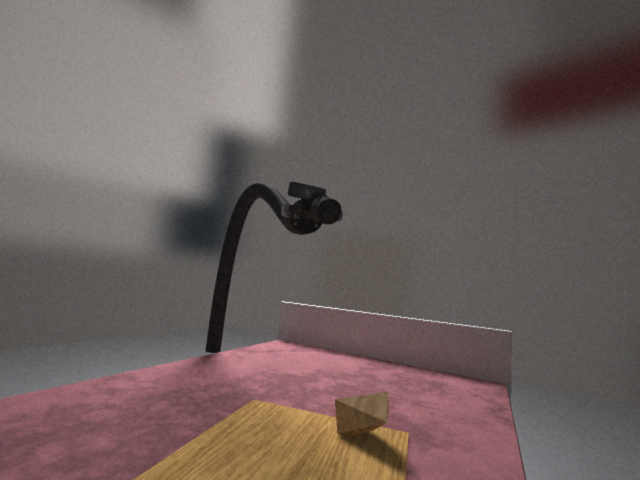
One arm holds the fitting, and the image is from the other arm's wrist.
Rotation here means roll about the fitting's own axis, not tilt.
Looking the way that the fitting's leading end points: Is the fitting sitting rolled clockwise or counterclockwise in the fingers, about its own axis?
counterclockwise
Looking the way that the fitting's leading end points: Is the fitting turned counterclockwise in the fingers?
yes
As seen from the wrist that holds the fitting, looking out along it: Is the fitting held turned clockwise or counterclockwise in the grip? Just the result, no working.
counterclockwise
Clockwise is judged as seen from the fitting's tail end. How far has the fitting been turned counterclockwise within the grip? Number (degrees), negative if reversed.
31
